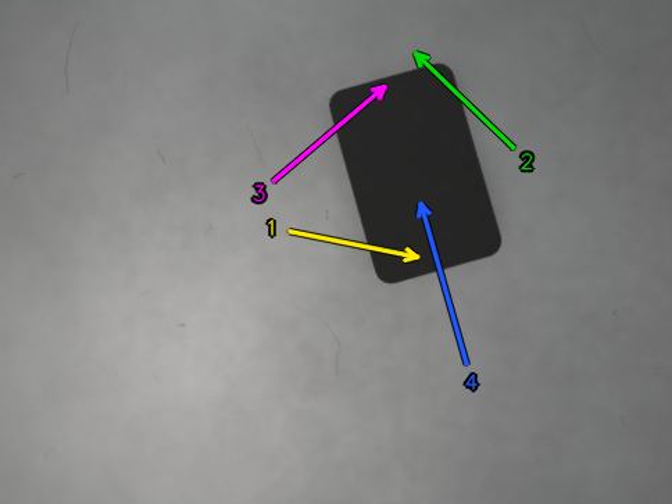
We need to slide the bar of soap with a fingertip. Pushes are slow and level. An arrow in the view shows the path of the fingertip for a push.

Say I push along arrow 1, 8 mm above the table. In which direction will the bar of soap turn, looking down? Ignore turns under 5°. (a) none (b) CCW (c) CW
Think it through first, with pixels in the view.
The push goes from (290, 231) to (416, 256).
In the view, it goes mostly right.
The center of mass is at (412, 174).
The push's line passes below the center of mass.
Pushing right, below the center of mass, turns it counterclockwise.
Answer: b
